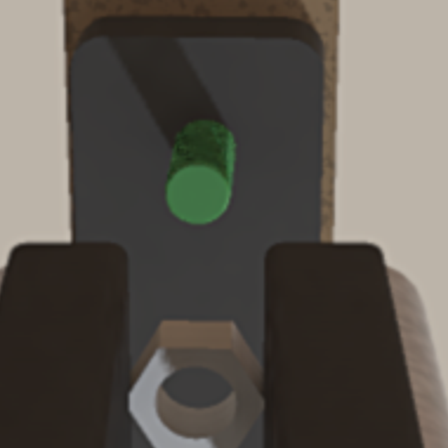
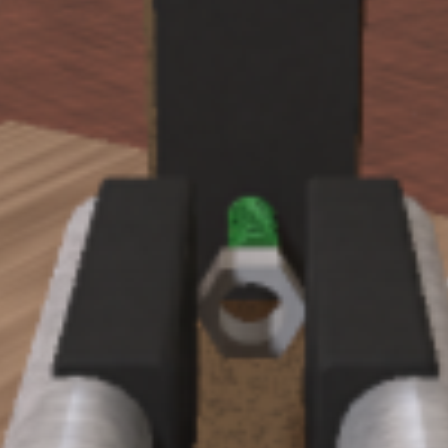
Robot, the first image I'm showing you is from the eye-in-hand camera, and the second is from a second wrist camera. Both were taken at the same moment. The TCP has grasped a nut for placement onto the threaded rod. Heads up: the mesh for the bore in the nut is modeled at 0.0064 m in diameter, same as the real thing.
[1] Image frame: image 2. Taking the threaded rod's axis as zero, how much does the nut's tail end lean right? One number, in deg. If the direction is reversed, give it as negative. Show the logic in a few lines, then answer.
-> Leading end at (250, 292)
10 mm back along its center line: (252, 334)
If it were straight, that would be at (254, 336)
The difference has a component of 1.5 px left
At about 10.62 px/mm, that's 1.5 / 10.62 = 0.1 mm
Its tail end leans asin(0.1 / 10) = 1° that way, so its leading end points right
Final answer: -1

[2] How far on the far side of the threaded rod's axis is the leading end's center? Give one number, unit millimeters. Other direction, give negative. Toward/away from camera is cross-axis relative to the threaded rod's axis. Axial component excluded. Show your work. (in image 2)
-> Image 2: leading end at (250, 292), threaded rod at (255, 258)
Image 1: leading end at (198, 373), threaded rod at (197, 194)
Let g be the gap along the axis, d the offset away from image 2's camera, and s the offset to the right in image 2
s ≈ -0.9 mm
In image 2 it looks 3.3 mm out along the axis: 0.39 g + 0.92 d + 0.01 s = 3.3
In image 1 it looks 14.2 mm out along the axis: 0.36 g - 0.91 d + 0.22 s = 14.2
Solving: g = 23.7 mm, d = -6.4 mm
Final answer: -6.4

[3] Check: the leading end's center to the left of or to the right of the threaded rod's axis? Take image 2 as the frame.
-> Left

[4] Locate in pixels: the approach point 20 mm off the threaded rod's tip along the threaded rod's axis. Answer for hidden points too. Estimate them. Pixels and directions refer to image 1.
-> (183, 281)

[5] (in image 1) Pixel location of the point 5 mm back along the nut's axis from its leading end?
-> (195, 402)

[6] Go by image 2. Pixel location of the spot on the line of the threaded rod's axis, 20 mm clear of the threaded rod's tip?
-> (262, 334)

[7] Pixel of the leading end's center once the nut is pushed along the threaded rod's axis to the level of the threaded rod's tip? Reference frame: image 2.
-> (242, 206)

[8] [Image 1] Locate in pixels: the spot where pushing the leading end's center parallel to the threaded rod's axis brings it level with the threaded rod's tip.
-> (212, 260)

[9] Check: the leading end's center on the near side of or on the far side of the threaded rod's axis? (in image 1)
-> Far side

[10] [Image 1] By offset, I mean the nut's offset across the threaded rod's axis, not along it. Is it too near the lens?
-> No
